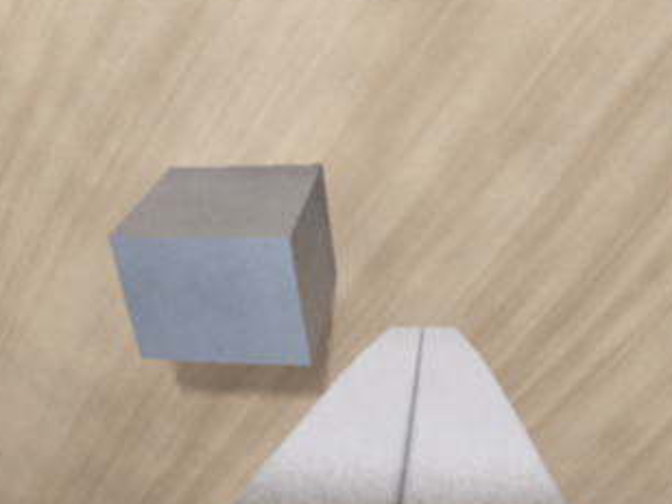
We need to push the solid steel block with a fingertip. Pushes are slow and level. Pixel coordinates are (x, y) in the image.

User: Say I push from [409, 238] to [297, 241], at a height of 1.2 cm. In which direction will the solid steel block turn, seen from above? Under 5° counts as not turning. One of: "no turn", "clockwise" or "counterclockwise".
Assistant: no turn
